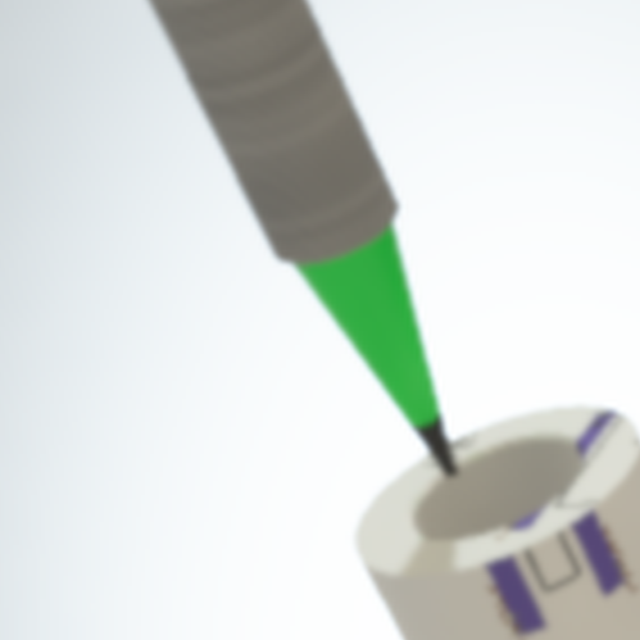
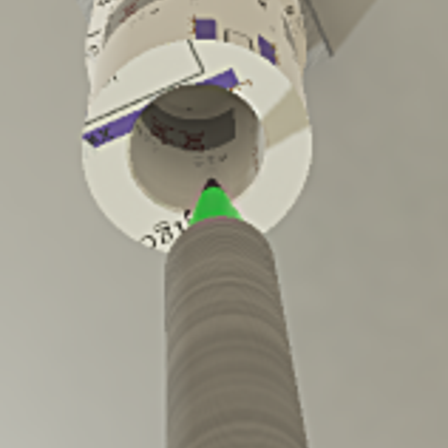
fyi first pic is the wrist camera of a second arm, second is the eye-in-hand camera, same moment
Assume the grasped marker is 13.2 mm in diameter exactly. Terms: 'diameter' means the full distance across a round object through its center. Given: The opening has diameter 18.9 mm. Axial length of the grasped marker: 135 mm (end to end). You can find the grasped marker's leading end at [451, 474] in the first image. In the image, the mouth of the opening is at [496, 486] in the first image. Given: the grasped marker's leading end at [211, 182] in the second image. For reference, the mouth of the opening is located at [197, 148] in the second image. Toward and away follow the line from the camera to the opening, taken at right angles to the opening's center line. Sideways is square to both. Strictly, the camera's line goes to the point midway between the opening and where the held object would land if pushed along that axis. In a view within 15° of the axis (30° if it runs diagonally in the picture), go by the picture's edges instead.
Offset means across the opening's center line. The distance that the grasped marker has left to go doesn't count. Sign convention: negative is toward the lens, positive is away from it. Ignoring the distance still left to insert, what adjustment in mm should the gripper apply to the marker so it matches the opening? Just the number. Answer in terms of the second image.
-4.2
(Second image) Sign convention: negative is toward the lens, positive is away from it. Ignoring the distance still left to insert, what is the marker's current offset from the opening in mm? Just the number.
4.2
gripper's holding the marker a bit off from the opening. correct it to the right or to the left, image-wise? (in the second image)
to the left
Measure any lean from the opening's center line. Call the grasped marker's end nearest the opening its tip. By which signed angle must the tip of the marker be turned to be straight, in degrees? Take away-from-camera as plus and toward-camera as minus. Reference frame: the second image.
-4°
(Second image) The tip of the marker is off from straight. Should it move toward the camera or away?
toward
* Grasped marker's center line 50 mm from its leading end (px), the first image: [246, 36]
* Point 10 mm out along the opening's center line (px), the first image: [457, 403]
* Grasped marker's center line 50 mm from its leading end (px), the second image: [227, 347]
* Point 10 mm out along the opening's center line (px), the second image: [198, 178]
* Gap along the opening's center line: 2.0 mm
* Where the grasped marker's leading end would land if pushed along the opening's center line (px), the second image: [211, 176]
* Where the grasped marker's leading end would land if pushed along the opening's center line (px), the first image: [459, 489]
